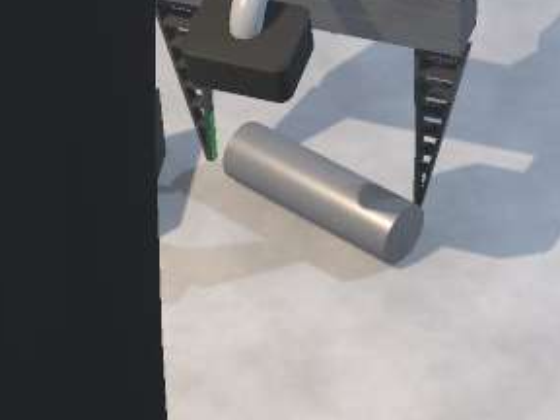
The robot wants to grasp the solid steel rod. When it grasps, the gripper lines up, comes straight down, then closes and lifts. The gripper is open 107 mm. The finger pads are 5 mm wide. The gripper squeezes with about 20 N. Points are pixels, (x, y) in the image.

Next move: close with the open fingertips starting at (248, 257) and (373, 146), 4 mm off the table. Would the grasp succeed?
Yes
